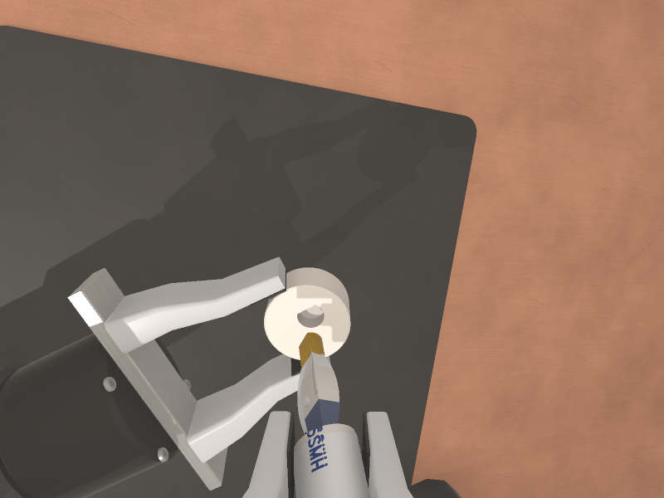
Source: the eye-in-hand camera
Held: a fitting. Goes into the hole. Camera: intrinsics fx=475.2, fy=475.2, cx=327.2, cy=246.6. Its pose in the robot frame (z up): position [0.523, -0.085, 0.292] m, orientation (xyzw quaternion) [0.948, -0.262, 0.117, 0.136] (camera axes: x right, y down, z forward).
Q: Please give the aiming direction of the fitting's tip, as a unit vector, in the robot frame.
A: [0.32, 0.30, -0.90]
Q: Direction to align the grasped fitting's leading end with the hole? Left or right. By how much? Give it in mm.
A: Left, 0.3 mm
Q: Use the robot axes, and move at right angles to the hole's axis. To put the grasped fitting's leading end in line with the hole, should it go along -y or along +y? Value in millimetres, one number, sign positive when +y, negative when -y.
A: 2.5
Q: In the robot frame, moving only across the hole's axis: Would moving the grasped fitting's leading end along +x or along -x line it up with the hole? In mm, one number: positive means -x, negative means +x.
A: -1.1
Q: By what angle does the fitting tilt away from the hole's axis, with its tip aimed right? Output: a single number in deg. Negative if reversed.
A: -10
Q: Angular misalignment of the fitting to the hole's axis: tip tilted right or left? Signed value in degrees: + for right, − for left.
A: -10
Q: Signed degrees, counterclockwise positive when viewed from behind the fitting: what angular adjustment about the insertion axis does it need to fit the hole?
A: -35
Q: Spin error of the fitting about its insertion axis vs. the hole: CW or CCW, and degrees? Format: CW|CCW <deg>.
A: CCW 35
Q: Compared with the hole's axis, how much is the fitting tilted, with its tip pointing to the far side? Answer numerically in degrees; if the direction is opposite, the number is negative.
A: -15
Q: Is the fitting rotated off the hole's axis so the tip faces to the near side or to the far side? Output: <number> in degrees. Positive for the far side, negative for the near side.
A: -15
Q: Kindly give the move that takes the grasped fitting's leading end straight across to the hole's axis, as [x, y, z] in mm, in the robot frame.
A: [1.1, 2.5, 0.4]
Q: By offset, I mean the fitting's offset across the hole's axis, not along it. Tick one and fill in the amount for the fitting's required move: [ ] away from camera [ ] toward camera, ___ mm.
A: Toward camera, 2.7 mm
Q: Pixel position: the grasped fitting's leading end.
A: (309, 340)
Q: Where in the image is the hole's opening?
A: (310, 315)
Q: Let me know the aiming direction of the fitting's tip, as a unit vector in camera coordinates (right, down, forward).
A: [-0.14, -0.59, 0.79]
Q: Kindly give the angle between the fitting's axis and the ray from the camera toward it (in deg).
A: 48°
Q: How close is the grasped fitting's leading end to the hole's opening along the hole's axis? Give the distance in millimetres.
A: 12.3 mm
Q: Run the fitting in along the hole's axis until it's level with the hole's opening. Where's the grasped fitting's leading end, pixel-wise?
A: (310, 322)
